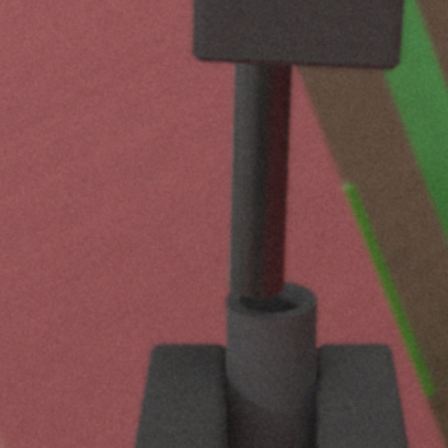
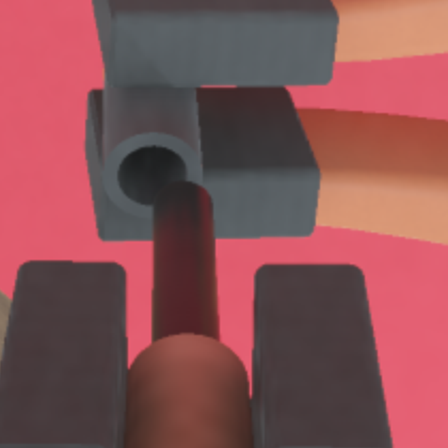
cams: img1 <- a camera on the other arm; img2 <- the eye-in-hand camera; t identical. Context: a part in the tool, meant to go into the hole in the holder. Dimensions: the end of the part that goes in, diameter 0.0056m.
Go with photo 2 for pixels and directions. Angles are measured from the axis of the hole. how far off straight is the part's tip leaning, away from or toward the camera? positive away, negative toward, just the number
+2.0°
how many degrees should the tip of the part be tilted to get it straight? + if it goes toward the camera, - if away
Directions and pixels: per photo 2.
+2.0°
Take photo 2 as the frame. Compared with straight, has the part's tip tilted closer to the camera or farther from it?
Farther from the camera.
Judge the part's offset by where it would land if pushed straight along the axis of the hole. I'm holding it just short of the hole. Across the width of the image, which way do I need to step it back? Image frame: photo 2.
To the left.
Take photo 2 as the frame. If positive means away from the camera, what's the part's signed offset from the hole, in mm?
+1.8 mm
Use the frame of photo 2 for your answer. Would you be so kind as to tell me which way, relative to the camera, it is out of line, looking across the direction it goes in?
Away from the camera
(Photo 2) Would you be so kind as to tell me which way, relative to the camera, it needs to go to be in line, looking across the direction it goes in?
Toward the camera
